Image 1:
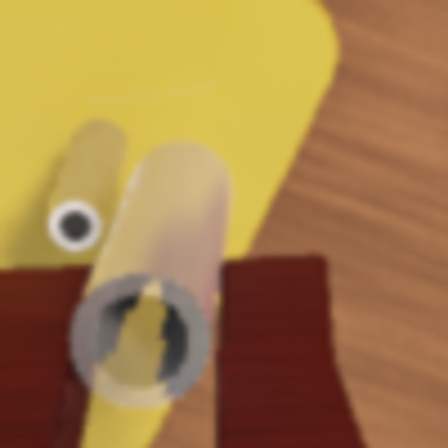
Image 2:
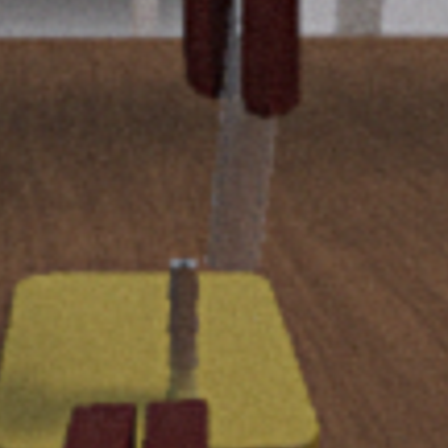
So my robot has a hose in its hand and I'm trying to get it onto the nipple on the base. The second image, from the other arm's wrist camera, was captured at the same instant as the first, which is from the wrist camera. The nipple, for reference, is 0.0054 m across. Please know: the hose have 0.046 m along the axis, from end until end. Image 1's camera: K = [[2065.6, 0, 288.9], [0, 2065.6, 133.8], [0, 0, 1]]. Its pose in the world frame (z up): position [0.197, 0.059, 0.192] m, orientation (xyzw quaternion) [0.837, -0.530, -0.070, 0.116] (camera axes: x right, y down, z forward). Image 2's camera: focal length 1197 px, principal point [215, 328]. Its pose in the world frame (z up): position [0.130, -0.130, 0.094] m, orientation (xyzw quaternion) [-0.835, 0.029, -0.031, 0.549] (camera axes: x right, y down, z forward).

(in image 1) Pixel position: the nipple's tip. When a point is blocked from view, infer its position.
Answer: [75, 226]

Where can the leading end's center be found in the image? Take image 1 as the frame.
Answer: [182, 190]

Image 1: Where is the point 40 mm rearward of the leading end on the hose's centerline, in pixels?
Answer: [146, 317]

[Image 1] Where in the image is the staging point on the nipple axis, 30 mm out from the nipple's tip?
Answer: [34, 360]

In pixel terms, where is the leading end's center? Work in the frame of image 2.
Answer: [232, 265]

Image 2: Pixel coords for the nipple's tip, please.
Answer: [183, 263]

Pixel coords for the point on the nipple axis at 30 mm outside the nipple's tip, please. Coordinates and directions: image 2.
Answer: [185, 78]

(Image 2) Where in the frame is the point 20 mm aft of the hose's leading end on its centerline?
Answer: [246, 139]

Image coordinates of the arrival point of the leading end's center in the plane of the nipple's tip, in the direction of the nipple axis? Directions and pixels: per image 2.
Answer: [232, 277]

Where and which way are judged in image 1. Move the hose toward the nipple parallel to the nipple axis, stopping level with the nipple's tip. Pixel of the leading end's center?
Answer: [183, 183]

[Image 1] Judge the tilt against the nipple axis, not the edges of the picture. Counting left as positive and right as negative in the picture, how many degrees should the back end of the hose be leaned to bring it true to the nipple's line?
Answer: -2°

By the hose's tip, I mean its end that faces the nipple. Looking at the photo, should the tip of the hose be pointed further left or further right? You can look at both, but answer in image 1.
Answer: It should be pointed further left.

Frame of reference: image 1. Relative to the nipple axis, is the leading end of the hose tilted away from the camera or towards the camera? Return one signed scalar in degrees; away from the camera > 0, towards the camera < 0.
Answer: +5

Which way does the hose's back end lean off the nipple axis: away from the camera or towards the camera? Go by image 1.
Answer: Towards

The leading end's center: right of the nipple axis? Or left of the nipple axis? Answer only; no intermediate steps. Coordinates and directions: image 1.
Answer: Right

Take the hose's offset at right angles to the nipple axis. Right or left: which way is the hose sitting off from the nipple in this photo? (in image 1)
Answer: right

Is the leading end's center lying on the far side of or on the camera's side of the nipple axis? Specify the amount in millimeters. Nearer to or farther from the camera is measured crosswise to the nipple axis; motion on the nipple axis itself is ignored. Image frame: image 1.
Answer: Camera's side, 6 mm

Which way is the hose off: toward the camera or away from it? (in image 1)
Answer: Toward the camera, 6 mm.
